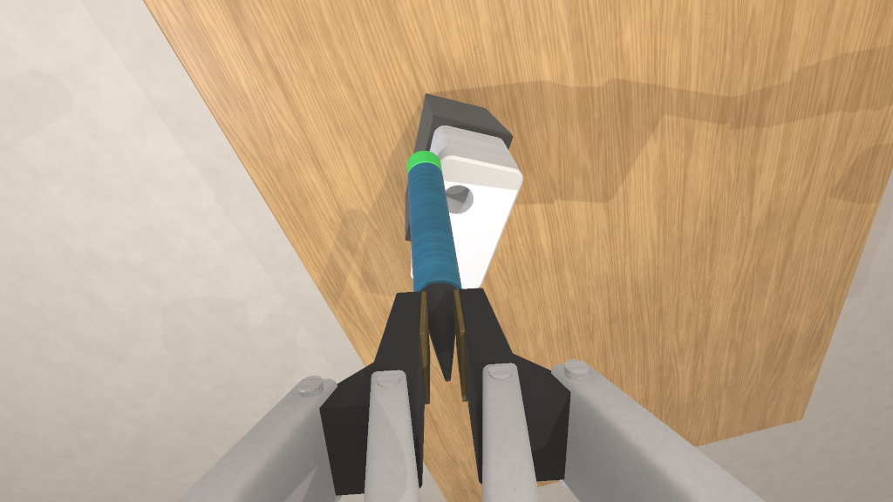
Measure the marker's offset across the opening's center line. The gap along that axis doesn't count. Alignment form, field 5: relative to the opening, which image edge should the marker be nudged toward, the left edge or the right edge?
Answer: Right edge

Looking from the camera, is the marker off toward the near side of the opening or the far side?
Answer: Near side

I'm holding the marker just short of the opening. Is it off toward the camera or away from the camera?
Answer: It's off toward the camera.

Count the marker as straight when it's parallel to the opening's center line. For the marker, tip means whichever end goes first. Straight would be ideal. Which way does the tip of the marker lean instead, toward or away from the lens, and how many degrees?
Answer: Toward the lens, 10°
